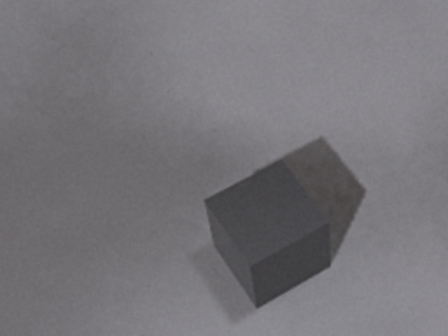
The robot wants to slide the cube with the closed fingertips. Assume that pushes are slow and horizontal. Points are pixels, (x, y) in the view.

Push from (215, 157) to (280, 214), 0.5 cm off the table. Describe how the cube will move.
It slides, and turns clockwise by about 25° (seen from above).
